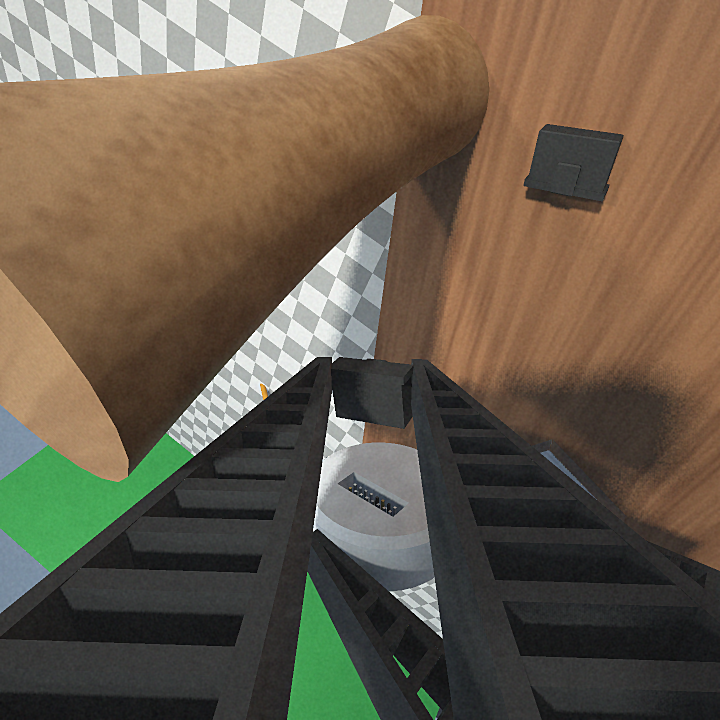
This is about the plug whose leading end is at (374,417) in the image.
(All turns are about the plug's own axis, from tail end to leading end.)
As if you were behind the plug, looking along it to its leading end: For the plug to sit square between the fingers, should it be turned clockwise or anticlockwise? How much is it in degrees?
Anticlockwise, 25 degrees
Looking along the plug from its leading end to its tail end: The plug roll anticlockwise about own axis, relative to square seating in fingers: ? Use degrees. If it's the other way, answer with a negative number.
25
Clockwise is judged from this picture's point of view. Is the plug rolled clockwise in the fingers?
Yes
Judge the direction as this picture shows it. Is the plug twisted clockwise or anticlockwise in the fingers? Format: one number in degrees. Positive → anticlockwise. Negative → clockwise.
-25
